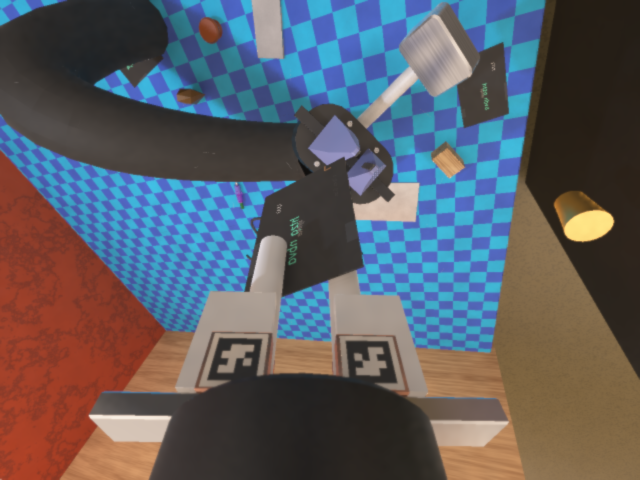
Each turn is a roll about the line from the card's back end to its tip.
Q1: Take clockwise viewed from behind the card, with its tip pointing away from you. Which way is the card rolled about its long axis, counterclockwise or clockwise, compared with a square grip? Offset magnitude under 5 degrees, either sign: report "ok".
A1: counterclockwise
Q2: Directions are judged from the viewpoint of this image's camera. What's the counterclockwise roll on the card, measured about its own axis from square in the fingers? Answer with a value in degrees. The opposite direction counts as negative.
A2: 32
